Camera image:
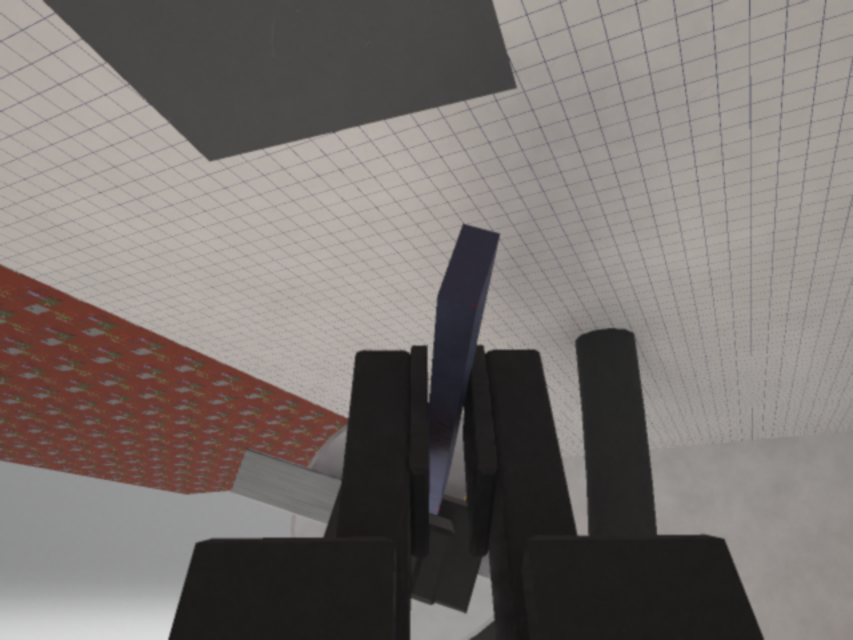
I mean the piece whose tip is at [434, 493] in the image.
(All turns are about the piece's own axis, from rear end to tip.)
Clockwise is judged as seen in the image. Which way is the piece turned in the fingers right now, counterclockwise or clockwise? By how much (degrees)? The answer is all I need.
clockwise, 18°
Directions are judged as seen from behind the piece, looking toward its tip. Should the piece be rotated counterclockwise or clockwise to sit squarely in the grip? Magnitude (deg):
counterclockwise, 18°
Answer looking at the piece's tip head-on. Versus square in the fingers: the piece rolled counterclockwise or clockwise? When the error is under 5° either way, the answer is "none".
counterclockwise
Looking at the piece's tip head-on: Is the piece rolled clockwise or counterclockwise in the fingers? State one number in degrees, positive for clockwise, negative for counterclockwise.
-18
